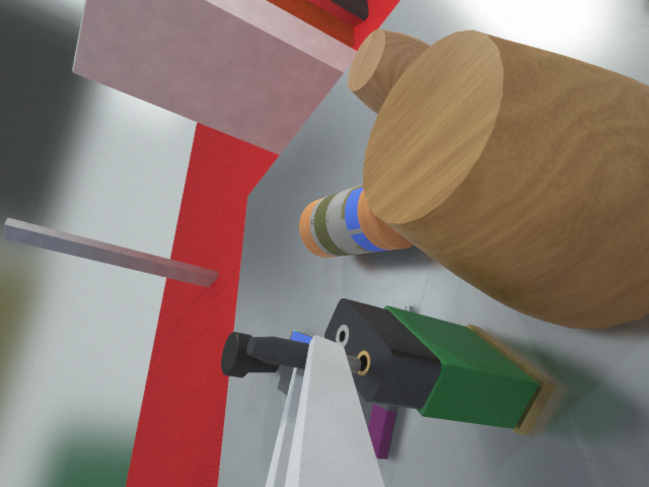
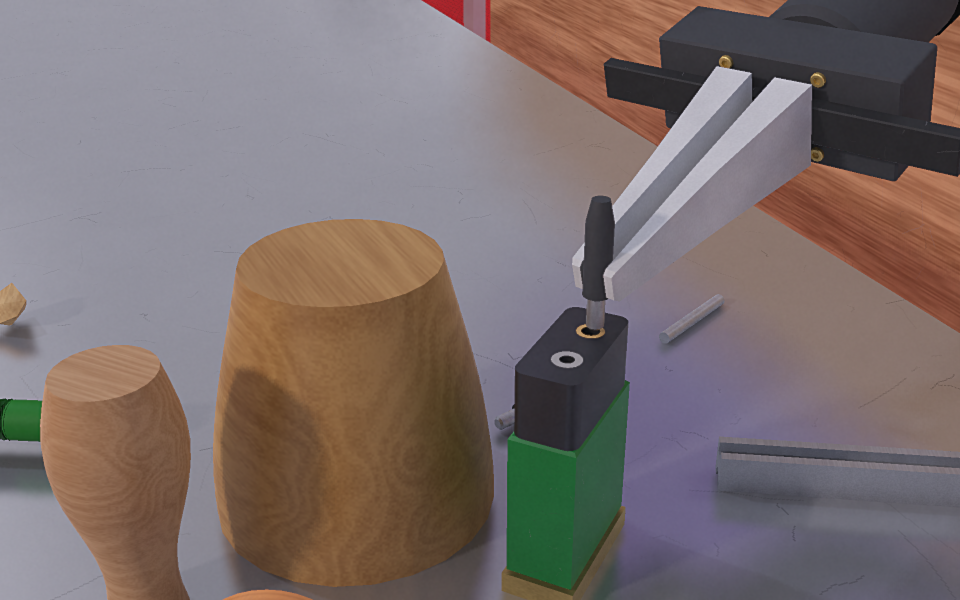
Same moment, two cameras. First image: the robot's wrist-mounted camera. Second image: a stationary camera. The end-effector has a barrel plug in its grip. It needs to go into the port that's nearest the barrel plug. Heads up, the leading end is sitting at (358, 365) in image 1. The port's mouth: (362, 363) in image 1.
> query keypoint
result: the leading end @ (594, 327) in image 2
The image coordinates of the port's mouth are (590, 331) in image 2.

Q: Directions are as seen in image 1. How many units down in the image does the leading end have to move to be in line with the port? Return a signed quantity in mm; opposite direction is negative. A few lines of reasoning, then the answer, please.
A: Leading end at (358, 365), port at (362, 363)
Gap along the axis ≈ 1.5 mm
Pushed straight in, it lands at (361, 366)
Its miss has a component of 3.4 px down in the image
Scale that way ≈ 2.89 px/mm
Offset = 3.4 / 2.89 = 1.2 mm
Answer: -1.2
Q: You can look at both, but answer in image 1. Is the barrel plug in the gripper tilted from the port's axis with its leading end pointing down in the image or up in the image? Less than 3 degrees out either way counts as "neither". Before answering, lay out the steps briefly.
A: Leading end at (358, 365)
30 mm back along its center line: (283, 351)
If it were straight, that would be at (282, 351)
The difference has a component of 0.2 px down in the image
At about 3.17 px/mm, that's 0.2 / 3.17 = 0.1 mm
Its rear end leans asin(0.1 / 30) = 0° that way
Answer: neither
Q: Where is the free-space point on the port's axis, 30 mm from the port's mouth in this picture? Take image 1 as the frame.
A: (288, 348)
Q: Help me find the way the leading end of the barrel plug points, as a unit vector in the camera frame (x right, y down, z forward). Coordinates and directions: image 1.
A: [0.85, 0.27, 0.46]
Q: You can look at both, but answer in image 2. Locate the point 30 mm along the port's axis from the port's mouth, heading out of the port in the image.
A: (594, 240)
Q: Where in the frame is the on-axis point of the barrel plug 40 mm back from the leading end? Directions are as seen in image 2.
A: (601, 203)
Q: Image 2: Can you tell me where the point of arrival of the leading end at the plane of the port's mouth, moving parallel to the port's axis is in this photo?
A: (594, 331)
